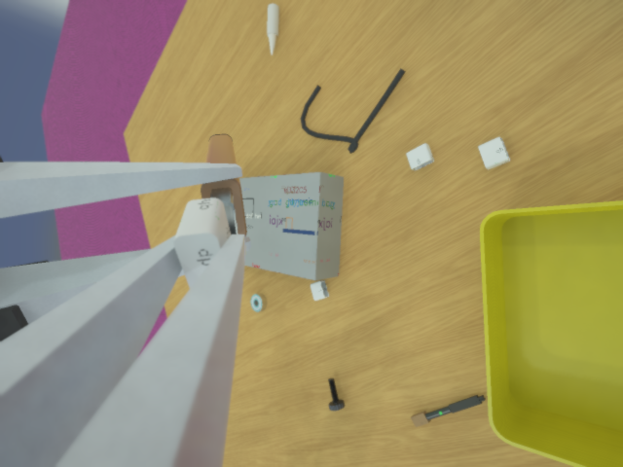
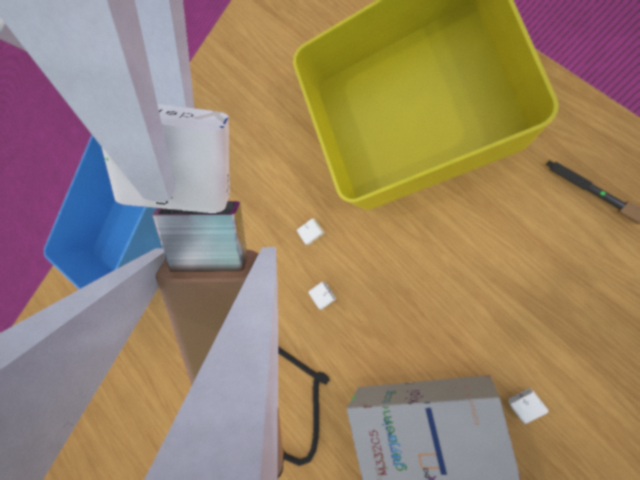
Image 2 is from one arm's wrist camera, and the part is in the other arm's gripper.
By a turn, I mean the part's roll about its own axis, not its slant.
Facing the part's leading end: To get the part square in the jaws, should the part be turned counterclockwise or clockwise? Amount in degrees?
3 degrees counterclockwise
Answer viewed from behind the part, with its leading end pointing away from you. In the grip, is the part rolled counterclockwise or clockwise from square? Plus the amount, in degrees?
3 degrees counterclockwise
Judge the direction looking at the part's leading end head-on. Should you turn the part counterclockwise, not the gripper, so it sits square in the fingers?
Yes
